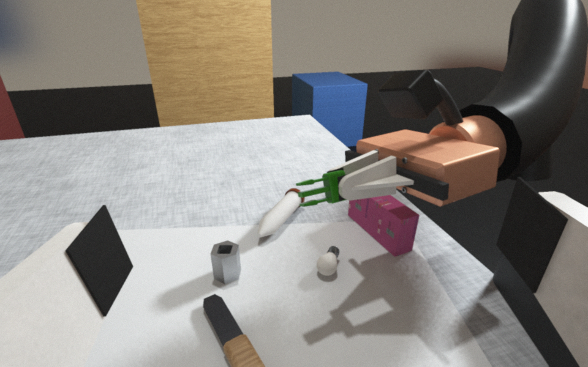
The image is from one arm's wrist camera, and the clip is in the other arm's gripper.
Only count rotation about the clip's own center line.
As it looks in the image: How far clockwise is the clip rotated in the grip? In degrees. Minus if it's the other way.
-17

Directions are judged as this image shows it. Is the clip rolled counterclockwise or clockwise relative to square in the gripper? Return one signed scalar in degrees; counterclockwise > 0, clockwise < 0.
17
